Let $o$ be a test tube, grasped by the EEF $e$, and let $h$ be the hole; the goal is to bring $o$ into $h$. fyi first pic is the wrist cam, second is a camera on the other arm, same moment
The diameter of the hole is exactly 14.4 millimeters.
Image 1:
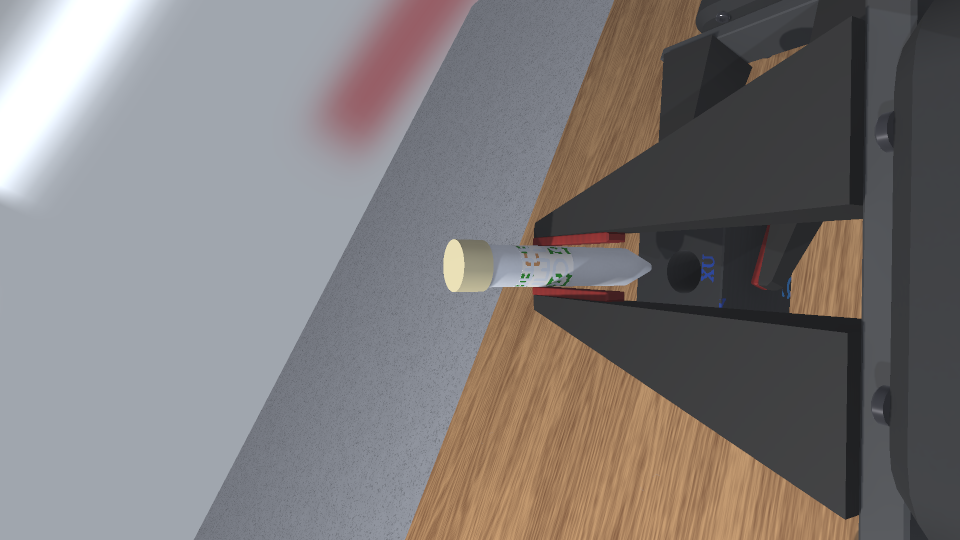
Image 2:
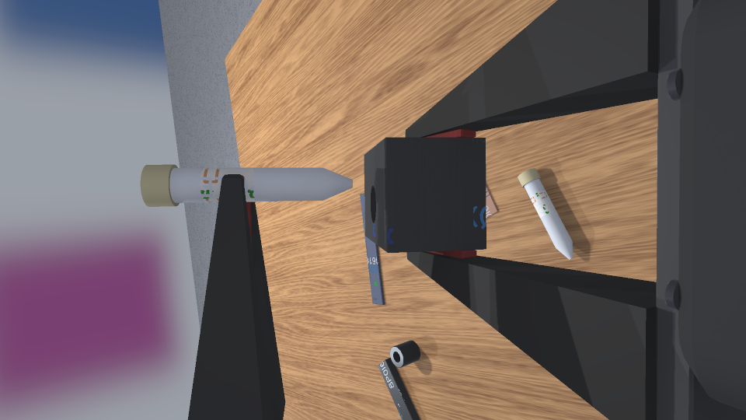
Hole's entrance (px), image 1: (683, 271)
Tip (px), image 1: (648, 267)
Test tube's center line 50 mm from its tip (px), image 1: (519, 266)
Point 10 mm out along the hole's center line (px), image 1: (660, 271)
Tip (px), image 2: (352, 183)
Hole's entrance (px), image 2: (373, 204)
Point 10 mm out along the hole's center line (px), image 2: (346, 204)
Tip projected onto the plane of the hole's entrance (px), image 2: (373, 183)
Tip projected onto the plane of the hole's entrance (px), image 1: (665, 267)
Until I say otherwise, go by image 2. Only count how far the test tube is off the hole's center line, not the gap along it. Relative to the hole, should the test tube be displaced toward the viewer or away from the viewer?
Away from the viewer
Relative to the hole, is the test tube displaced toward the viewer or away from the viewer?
Toward the viewer
